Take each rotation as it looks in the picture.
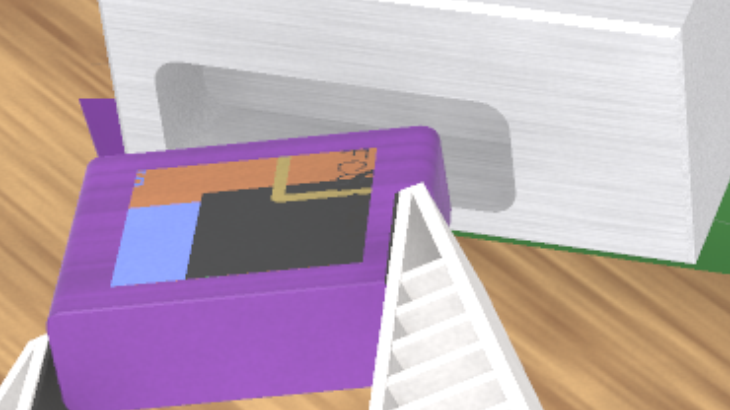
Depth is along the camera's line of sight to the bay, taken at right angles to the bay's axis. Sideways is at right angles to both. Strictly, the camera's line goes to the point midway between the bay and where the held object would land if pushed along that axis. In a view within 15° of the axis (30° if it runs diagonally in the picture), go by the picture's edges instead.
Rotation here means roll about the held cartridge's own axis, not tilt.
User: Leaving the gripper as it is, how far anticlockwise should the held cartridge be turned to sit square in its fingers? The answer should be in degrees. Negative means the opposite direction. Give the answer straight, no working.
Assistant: 19

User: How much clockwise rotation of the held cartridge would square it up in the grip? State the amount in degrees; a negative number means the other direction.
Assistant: -19
